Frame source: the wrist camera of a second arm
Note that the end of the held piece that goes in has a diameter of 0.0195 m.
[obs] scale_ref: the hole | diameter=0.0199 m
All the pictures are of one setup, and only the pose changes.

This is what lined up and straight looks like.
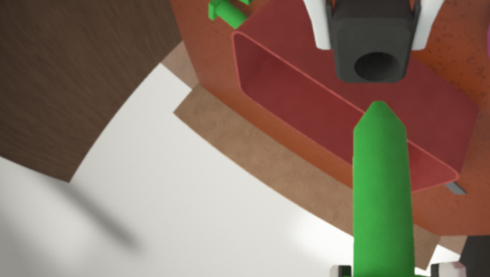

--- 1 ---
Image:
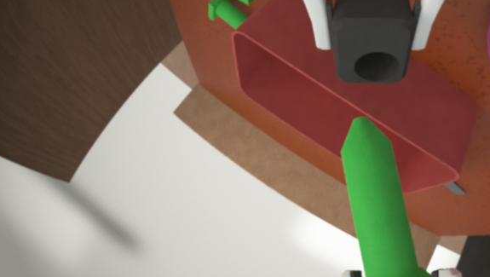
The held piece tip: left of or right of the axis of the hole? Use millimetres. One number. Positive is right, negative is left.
-7.3
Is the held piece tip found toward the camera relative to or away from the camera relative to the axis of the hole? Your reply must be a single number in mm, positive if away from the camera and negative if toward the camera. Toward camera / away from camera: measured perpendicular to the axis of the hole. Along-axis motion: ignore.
3.3
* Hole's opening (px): (376, 67)
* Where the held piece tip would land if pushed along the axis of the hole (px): (360, 72)

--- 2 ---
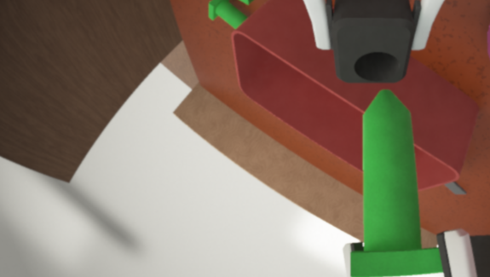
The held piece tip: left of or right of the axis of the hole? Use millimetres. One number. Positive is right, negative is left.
3.0
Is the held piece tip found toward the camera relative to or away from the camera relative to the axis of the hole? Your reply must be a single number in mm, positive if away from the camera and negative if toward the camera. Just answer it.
5.5
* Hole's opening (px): (376, 67)
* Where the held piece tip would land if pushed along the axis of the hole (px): (384, 74)

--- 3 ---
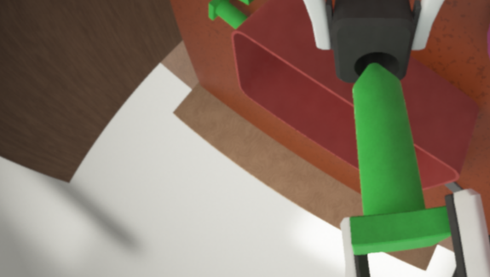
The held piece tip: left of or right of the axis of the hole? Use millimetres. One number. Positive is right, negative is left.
-1.3
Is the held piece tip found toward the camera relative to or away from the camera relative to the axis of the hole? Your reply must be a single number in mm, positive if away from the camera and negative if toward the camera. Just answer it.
-1.3
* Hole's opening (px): (376, 67)
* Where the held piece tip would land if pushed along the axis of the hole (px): (373, 65)

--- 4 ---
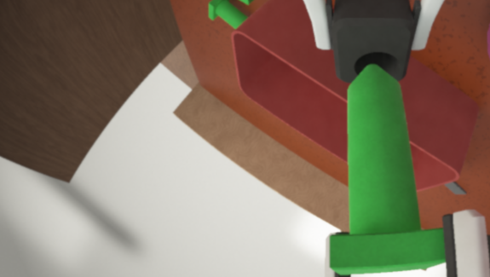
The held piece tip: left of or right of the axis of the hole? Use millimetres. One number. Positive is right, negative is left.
-1.9
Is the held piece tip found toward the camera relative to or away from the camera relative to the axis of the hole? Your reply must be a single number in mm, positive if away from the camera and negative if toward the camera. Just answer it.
-8.6
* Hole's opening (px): (376, 67)
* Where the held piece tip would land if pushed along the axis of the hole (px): (371, 54)

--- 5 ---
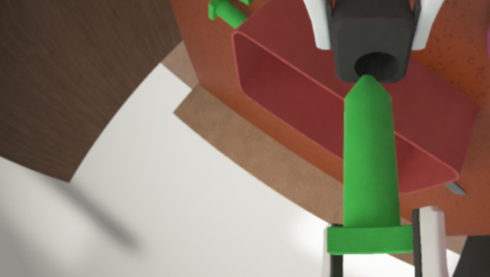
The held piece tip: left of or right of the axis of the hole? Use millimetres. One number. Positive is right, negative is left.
-4.4
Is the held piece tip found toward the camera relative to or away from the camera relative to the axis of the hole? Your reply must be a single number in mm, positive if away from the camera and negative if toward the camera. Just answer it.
4.5
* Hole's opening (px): (376, 67)
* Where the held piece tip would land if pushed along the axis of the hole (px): (367, 74)

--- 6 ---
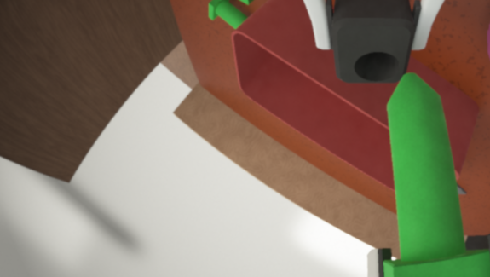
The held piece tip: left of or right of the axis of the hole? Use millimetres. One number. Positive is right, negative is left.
12.9
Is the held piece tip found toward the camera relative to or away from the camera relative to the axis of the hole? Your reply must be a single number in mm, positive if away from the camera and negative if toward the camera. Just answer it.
-8.3
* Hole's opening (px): (376, 67)
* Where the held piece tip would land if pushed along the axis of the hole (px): (406, 51)

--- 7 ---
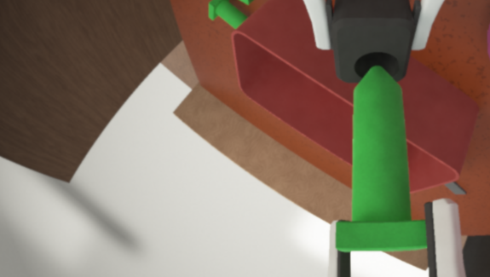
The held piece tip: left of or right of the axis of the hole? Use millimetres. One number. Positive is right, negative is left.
0.0
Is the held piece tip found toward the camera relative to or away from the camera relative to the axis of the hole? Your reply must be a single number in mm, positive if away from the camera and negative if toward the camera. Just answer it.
0.0
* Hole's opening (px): (376, 67)
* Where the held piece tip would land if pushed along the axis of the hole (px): (376, 67)
